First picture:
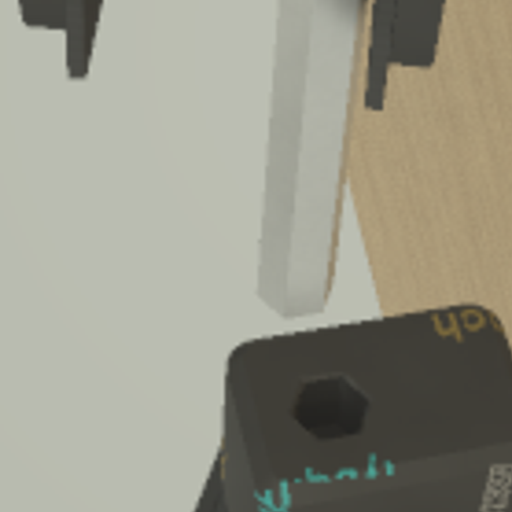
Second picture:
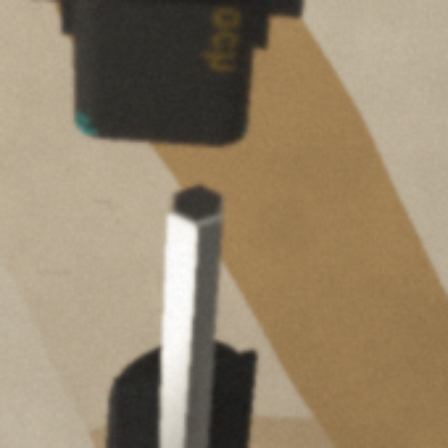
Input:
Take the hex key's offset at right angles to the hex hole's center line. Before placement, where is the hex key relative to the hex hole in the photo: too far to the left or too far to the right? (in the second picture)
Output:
It's too far to the right.
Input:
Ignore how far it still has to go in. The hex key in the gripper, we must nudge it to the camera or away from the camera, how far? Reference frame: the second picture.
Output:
Away from the camera, 2.9 mm.
